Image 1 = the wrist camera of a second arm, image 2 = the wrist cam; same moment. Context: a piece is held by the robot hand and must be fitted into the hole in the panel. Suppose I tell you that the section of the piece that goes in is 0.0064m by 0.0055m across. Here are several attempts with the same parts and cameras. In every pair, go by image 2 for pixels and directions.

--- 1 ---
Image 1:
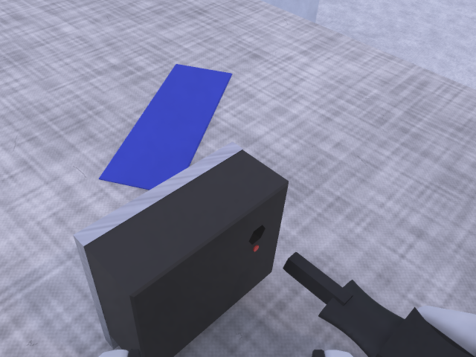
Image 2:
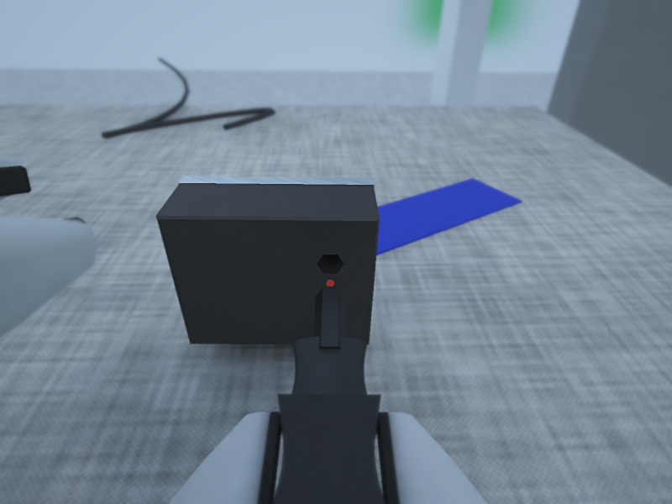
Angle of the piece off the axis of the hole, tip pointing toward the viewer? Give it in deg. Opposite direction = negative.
0

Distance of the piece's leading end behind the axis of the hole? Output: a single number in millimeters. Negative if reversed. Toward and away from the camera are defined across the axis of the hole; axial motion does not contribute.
0.0

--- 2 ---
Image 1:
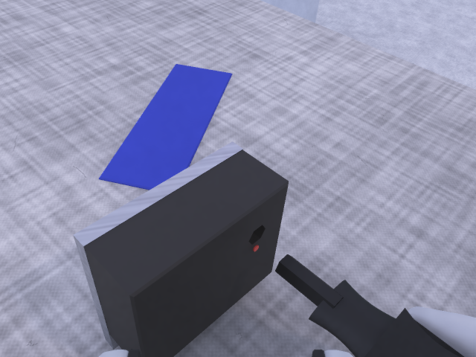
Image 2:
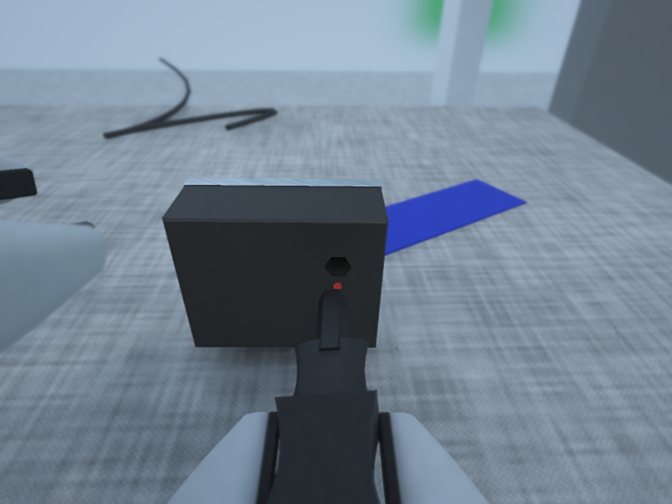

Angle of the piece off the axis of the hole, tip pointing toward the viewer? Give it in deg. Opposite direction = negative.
-2

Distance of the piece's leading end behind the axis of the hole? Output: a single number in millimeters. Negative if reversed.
1.0

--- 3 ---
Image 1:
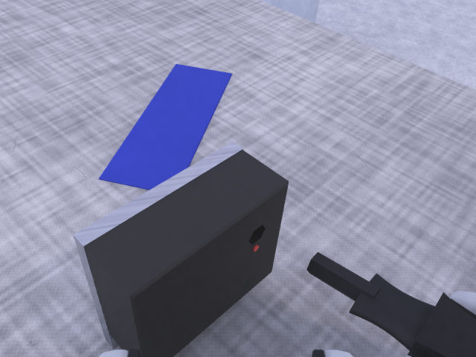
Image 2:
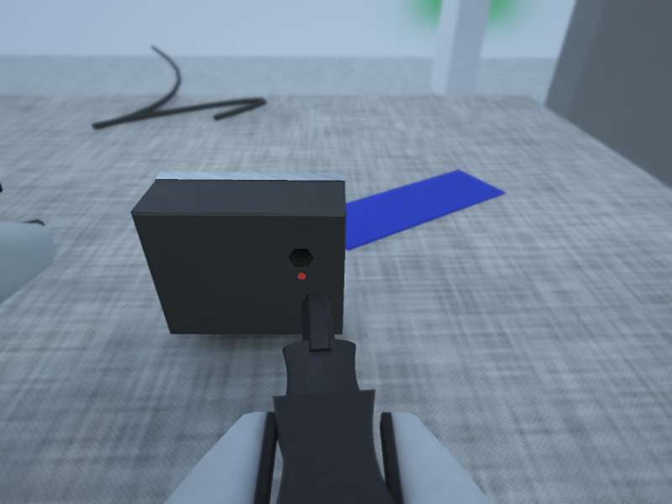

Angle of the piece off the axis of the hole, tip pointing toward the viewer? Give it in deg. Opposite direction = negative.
-5

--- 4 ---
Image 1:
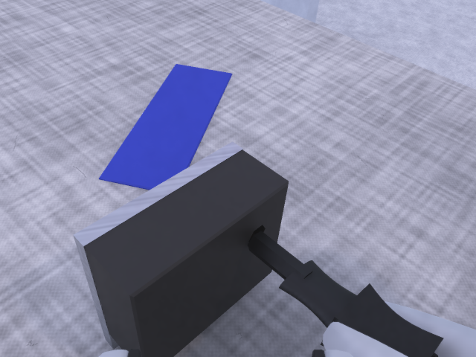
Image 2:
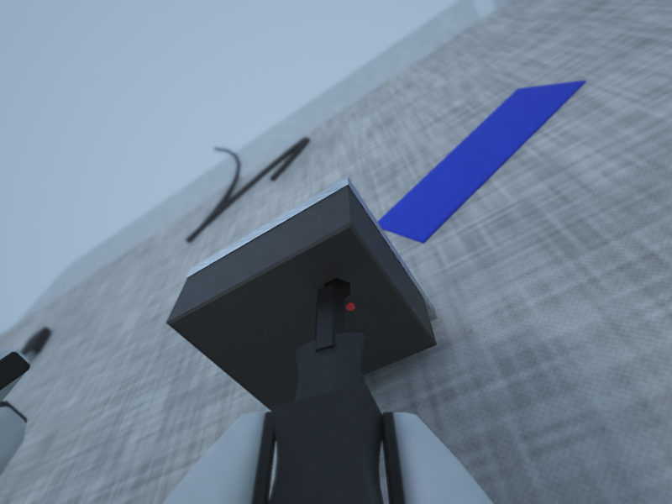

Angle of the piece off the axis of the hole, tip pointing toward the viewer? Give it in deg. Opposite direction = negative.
0

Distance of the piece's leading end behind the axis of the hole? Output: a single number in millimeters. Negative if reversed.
1.0

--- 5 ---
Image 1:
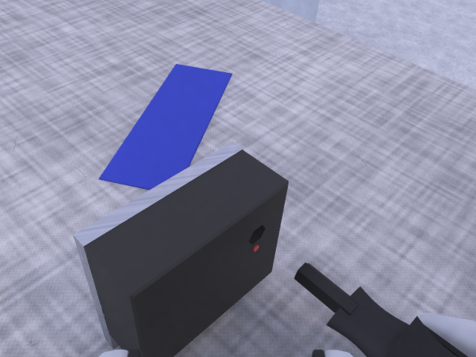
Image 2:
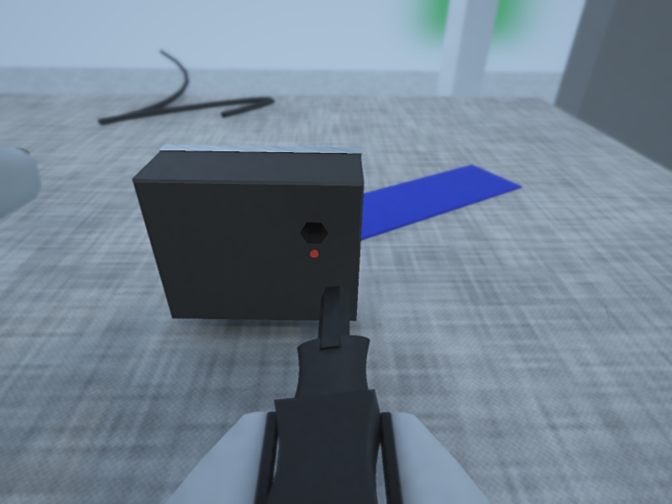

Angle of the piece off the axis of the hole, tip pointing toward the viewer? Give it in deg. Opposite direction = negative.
0

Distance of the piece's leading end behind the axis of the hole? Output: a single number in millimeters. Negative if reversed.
7.9

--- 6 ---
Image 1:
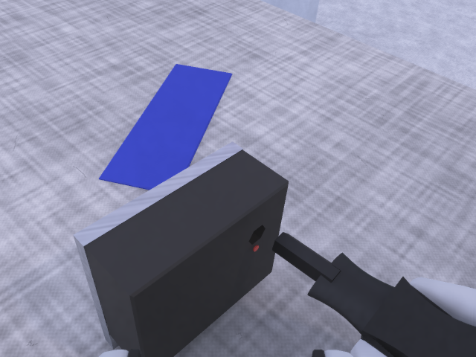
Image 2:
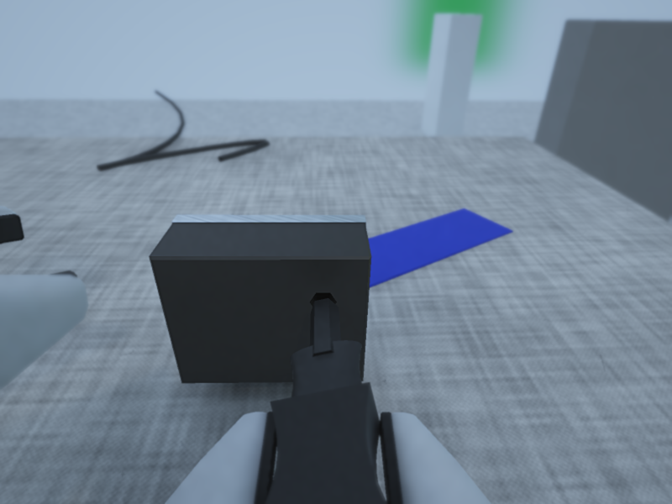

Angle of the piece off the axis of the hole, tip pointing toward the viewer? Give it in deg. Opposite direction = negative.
-4

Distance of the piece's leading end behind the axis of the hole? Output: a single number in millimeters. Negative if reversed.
-3.6
